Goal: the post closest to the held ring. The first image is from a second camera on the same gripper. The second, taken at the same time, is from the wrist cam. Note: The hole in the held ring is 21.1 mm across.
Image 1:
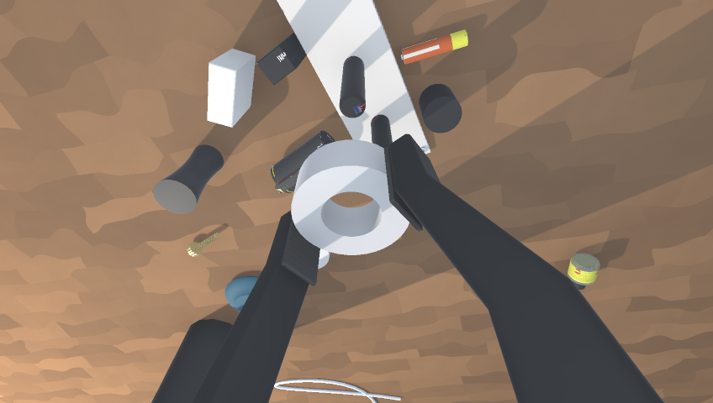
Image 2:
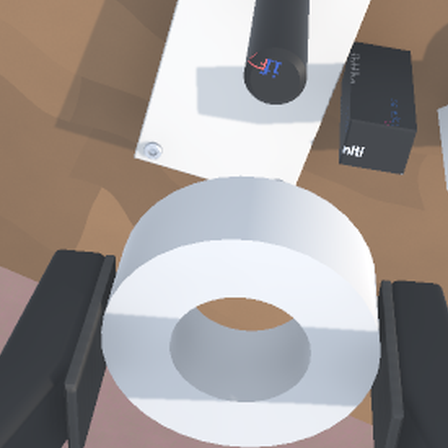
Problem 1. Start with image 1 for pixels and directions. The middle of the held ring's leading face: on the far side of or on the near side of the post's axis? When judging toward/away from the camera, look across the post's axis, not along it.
near side
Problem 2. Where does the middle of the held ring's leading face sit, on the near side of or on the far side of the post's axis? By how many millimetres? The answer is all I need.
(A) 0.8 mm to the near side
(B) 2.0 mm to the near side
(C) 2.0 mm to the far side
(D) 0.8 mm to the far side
A
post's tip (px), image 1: [352, 107]
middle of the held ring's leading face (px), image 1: [352, 187]
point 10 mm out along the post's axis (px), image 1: [352, 115]
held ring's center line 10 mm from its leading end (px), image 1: [351, 203]
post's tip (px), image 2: [274, 79]
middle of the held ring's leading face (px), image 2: [247, 282]
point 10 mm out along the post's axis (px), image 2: [272, 100]
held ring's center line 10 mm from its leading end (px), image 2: [243, 323]
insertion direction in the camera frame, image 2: [0.05, -0.55, 0.83]
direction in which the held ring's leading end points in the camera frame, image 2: [0.06, -0.55, 0.83]
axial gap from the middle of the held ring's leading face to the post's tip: 73.0 mm
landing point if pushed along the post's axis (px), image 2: [269, 79]
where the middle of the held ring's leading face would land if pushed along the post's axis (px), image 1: [354, 105]
